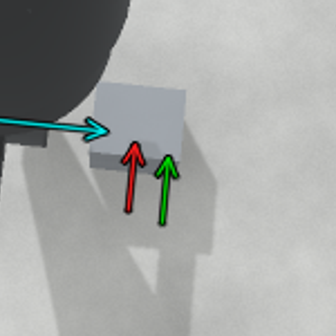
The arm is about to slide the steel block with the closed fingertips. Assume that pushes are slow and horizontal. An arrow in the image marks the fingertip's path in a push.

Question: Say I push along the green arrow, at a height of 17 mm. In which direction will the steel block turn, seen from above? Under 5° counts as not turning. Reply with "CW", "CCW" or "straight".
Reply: CCW

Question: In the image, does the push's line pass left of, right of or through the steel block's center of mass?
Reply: Right of it

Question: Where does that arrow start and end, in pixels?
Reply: From (162, 223) to (168, 157)
